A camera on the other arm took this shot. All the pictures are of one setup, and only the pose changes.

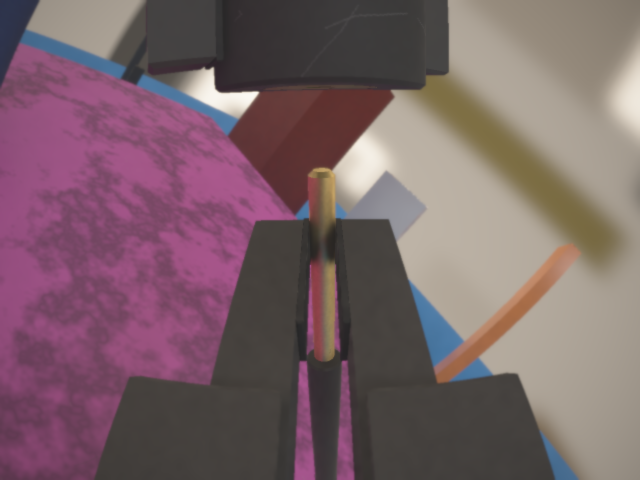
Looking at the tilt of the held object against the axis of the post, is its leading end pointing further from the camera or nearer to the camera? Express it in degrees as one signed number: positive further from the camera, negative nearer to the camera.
0
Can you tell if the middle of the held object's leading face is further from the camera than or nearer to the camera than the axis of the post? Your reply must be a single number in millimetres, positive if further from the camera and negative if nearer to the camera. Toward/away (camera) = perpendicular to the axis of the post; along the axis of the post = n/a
0.0
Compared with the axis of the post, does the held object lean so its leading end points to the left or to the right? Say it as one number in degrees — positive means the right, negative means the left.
0
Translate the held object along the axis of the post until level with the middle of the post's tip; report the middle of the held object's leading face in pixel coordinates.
(321, 169)
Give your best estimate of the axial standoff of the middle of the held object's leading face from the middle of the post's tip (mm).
17.1 mm

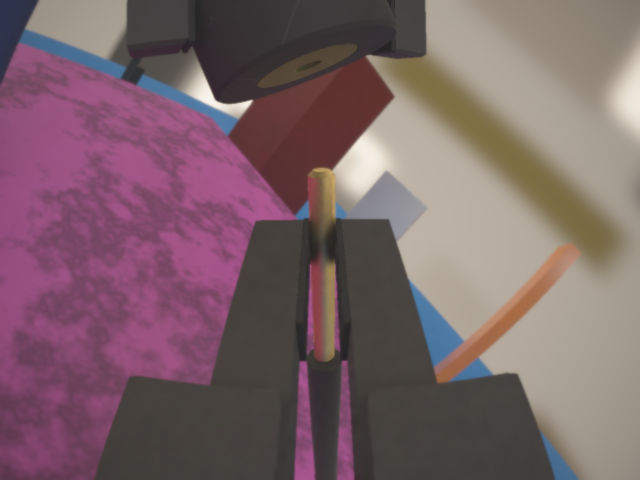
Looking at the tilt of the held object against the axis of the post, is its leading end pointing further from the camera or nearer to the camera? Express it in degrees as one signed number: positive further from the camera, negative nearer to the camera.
-6
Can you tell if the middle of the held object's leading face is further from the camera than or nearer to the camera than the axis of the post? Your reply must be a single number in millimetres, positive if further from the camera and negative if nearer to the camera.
4.2
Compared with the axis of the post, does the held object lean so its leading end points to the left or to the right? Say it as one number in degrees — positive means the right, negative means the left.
21
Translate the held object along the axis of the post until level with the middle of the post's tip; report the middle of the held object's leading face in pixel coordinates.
(310, 166)
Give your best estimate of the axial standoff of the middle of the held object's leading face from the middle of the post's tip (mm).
21.8 mm

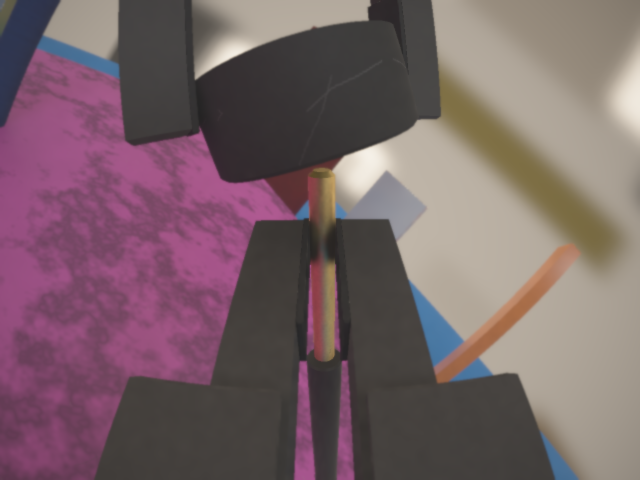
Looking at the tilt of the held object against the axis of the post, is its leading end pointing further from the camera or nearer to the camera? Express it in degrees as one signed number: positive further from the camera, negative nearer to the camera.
1
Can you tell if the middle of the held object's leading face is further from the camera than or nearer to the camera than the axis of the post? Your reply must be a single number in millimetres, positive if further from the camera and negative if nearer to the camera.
-1.2
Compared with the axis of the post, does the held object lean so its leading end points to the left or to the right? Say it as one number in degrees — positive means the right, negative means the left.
16
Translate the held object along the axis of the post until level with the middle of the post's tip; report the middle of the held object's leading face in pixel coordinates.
(319, 171)
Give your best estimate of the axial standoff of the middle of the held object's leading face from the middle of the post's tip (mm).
5.6 mm

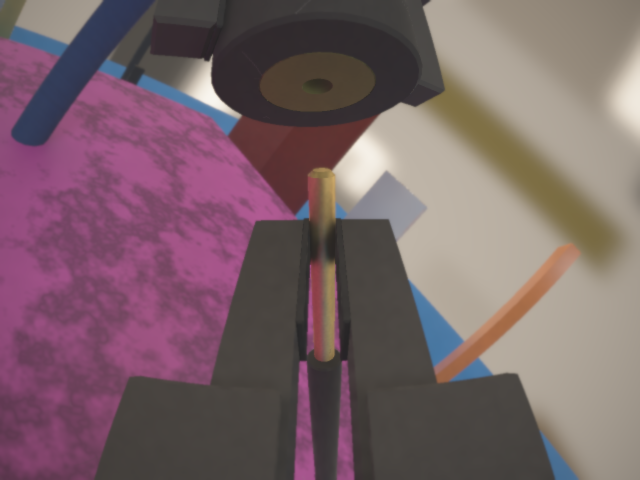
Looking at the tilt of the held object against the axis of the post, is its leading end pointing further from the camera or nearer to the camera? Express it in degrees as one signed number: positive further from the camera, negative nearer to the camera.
-29
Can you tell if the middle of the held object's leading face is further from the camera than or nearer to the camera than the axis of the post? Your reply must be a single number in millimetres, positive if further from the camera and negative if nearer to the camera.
-1.1
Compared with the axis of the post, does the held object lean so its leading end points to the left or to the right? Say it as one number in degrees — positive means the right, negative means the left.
2
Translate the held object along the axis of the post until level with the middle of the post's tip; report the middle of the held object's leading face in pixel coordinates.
(319, 171)
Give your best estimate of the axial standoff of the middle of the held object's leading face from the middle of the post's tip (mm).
17.2 mm

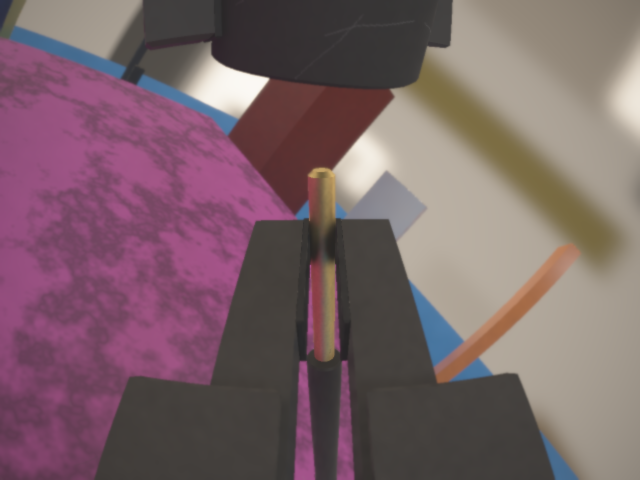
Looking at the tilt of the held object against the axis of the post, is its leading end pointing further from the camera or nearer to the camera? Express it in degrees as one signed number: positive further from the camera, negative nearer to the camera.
20
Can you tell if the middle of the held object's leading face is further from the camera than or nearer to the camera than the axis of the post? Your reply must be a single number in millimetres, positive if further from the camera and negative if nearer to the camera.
1.0
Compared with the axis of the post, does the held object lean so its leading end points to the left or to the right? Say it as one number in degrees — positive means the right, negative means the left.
-8
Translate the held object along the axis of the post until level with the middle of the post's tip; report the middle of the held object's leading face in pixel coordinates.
(318, 169)
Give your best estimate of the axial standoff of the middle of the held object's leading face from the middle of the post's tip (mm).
23.4 mm

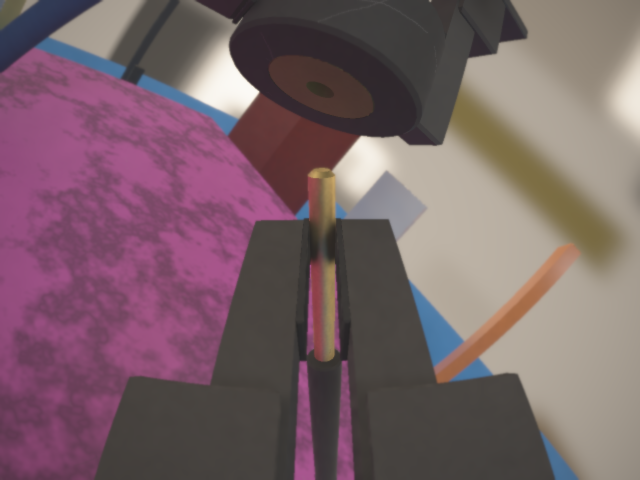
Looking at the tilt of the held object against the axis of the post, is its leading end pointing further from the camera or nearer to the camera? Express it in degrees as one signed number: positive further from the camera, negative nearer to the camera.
-26
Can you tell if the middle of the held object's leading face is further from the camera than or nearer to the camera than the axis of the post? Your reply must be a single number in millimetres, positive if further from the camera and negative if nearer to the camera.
0.0
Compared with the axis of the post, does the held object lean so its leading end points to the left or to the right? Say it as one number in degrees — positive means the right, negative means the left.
-23
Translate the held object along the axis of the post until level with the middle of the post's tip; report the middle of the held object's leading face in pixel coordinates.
(321, 169)
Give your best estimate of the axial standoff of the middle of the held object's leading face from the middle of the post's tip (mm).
16.5 mm

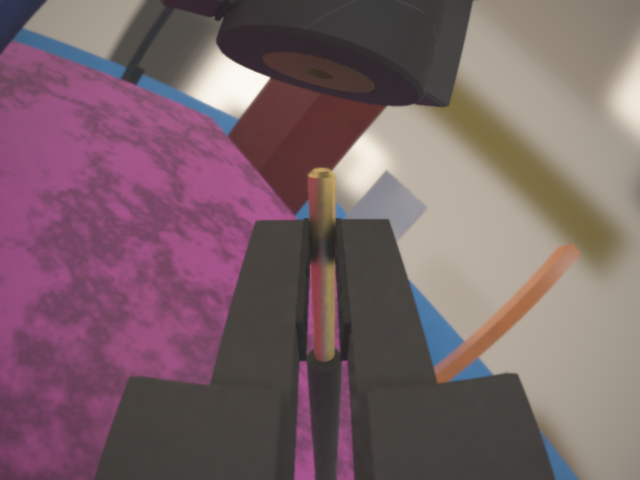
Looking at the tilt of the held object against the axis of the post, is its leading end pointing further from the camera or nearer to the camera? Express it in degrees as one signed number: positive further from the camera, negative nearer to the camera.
-10
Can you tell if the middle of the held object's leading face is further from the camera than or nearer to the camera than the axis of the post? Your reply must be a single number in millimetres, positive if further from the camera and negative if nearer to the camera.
-1.5
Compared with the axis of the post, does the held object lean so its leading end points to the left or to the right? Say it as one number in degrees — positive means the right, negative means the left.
-17
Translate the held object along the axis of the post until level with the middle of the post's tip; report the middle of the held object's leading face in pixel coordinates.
(319, 171)
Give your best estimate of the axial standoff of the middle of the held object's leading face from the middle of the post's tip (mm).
19.7 mm

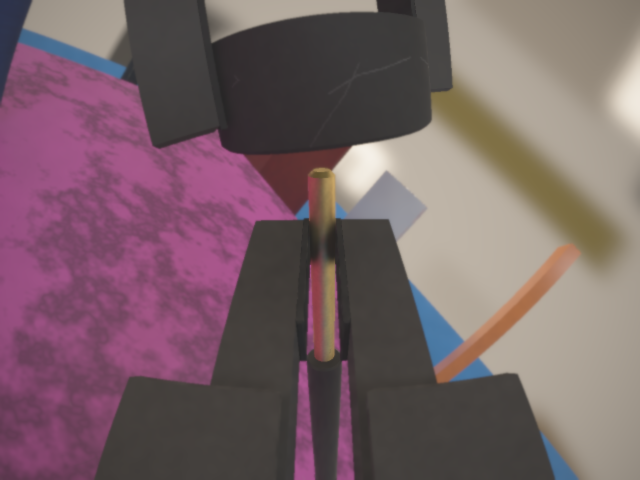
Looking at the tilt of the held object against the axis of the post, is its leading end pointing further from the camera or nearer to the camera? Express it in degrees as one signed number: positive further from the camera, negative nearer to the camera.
4
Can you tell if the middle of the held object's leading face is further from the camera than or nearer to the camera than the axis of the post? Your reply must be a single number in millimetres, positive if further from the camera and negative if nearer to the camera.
-1.8
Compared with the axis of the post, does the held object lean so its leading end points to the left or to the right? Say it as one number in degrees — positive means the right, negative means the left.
7
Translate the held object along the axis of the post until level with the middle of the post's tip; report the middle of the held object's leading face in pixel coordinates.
(326, 171)
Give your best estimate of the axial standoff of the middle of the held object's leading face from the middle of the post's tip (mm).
9.1 mm
